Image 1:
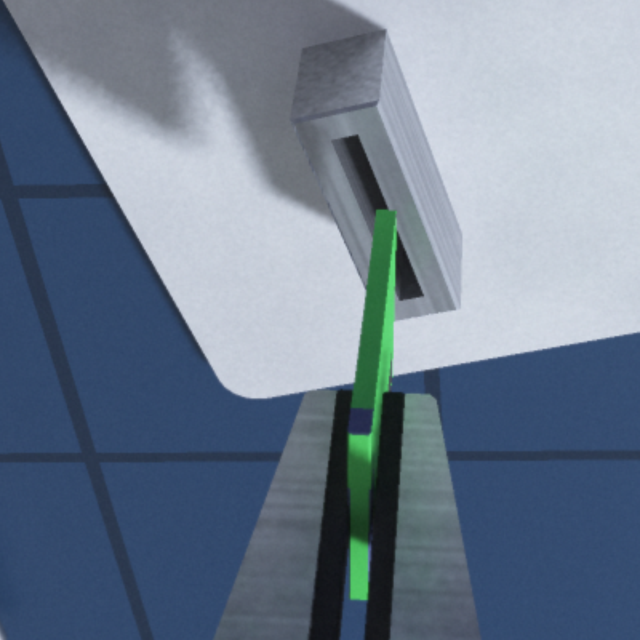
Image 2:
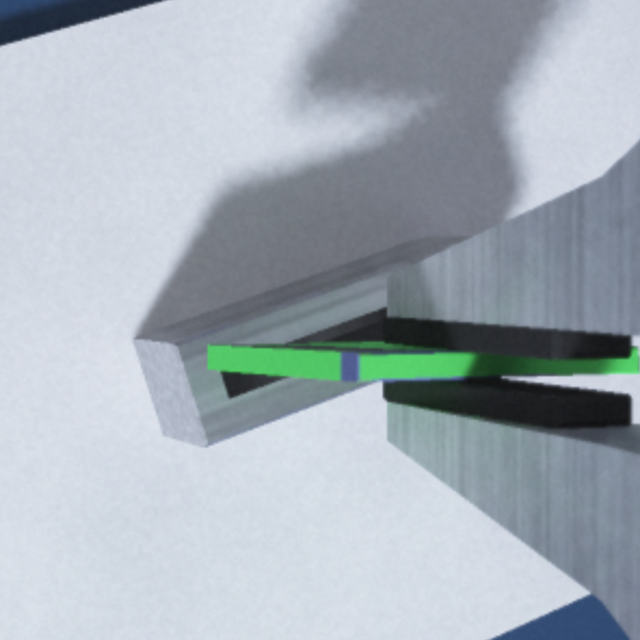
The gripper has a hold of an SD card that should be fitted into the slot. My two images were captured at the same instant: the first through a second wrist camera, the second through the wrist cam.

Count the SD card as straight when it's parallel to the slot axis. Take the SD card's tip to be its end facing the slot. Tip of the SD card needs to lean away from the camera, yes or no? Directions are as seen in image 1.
No

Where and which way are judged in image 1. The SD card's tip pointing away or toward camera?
away
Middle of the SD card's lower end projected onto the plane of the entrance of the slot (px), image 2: (305, 351)

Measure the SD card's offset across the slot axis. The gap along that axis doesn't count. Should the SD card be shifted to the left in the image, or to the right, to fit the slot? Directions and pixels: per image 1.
It should be shifted to the left.

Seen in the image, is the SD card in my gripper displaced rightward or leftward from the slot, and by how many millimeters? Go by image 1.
Rightward, 1.3 mm
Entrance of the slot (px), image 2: (345, 338)

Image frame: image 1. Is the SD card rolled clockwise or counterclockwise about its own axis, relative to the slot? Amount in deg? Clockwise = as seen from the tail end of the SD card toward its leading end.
18.1° clockwise

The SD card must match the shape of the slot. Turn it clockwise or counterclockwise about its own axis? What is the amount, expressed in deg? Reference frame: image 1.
18.1° counterclockwise
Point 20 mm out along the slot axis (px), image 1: (368, 350)
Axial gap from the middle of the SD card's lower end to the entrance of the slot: 7.5 mm
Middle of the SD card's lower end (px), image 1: (385, 293)
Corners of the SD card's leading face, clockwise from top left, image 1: (376, 208), (396, 209), (393, 371), (374, 370)
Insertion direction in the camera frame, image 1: [0.03, -0.66, 0.75]
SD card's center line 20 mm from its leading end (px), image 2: (433, 359)
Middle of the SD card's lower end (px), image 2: (334, 354)
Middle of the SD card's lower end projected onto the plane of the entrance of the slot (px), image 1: (388, 248)
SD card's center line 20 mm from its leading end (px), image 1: (370, 427)
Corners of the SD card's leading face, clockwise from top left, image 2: (206, 345), (453, 340), (454, 363), (206, 369)

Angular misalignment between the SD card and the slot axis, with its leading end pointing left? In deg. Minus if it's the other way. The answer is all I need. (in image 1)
-1.3

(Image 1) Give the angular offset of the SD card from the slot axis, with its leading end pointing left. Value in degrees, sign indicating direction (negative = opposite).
-1.3
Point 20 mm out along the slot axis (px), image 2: (431, 347)

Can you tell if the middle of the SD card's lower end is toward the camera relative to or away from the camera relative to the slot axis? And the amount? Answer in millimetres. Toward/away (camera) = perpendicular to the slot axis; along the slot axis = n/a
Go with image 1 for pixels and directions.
3.9 mm away
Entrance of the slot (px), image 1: (379, 221)

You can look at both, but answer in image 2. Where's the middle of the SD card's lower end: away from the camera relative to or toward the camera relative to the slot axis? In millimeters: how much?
3.8 mm toward

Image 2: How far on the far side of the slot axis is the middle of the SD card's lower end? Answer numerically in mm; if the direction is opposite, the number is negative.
-3.8
